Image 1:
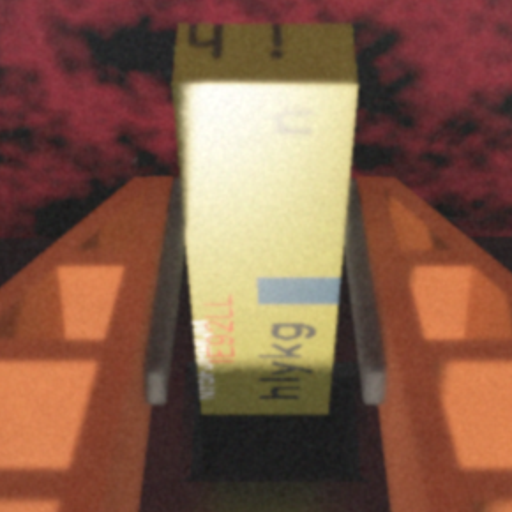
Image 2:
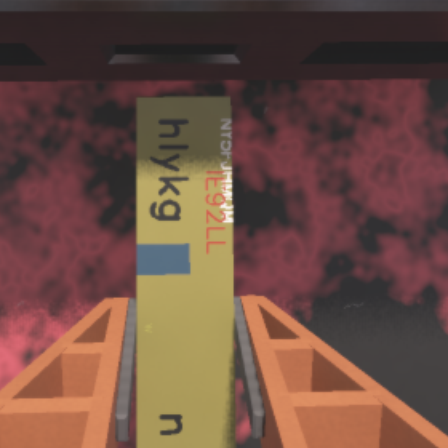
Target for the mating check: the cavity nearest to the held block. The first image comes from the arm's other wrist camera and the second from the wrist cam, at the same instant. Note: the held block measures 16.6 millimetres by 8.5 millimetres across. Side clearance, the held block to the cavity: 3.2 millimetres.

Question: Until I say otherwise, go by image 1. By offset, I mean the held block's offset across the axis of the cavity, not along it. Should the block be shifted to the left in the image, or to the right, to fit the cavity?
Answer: It should be shifted to the right.

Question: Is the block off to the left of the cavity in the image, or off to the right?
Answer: It's off to the left.

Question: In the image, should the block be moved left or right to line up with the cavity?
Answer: Right
